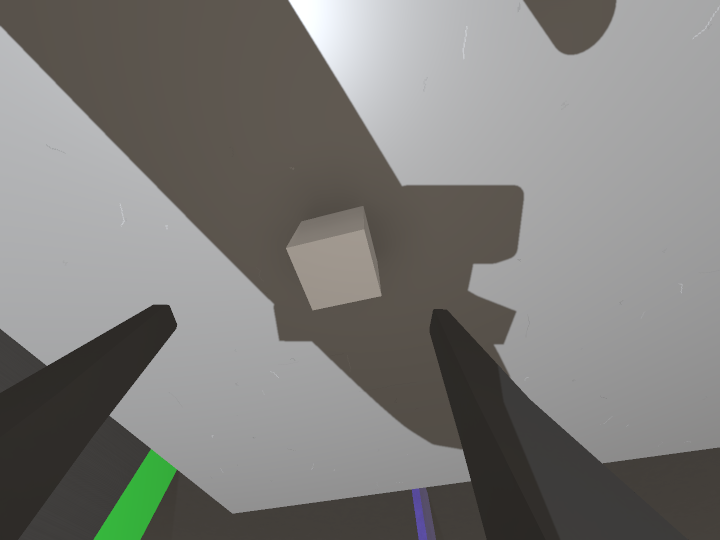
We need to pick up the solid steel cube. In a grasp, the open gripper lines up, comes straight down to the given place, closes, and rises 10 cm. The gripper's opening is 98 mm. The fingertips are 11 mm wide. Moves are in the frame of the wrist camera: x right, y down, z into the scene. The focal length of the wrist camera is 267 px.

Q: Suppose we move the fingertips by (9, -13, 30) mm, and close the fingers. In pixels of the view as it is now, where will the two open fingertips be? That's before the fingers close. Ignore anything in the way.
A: (233, 278) and (432, 282)

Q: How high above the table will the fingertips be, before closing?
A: 43 mm

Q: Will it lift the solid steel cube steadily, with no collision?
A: No.

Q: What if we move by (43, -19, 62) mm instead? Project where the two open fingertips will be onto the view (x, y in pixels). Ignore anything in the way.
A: (315, 267) and (474, 270)

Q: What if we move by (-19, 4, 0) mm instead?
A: (124, 325) and (382, 329)

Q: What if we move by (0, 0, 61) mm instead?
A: (243, 297) and (404, 300)
